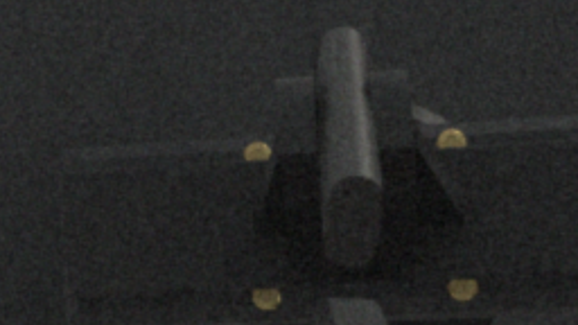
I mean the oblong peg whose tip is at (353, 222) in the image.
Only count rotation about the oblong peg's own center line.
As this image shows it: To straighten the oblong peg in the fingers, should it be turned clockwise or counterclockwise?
Counterclockwise
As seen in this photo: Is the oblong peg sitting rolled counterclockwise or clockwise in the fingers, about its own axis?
Clockwise
